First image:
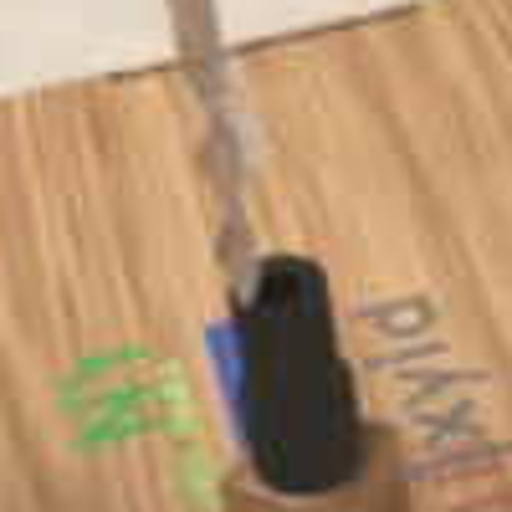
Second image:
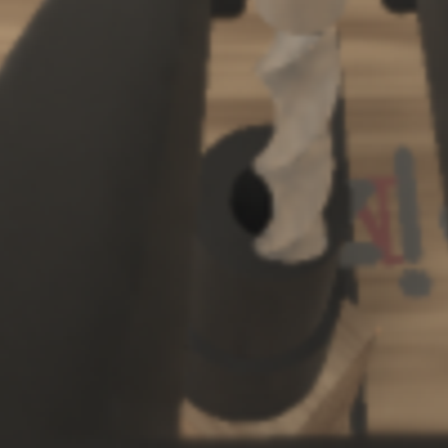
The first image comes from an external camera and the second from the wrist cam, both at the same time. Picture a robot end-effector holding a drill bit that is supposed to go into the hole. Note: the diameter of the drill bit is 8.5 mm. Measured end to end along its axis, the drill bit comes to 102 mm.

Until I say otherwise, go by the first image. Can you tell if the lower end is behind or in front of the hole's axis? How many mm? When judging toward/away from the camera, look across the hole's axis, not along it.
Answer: in front, 2.4 mm
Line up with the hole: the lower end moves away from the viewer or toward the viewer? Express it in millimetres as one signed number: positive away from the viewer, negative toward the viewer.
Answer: +2.4
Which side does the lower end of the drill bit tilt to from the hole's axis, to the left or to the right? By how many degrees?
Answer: left, 1°
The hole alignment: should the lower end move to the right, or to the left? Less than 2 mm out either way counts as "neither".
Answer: right
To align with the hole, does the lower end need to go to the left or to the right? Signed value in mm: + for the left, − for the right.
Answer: -6.4
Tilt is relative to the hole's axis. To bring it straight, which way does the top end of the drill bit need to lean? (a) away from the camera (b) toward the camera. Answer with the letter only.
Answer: b
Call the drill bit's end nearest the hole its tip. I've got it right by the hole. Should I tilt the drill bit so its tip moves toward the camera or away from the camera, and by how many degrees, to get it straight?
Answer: Tip away from the camera, 4°
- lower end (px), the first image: (244, 292)
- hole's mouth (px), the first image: (277, 287)
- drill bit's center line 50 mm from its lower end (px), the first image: (204, 74)
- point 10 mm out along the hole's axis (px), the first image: (270, 248)
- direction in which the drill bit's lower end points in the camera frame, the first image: [0.06, 0.82, 0.57]
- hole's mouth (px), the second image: (269, 200)
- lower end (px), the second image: (289, 245)
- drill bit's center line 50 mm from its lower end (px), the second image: (298, 31)
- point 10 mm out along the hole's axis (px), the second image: (276, 164)
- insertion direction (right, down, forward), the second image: [-0.07, 0.60, 0.80]
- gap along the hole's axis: 2.3 mm
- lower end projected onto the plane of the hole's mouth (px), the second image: (287, 253)
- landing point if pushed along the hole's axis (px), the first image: (246, 301)
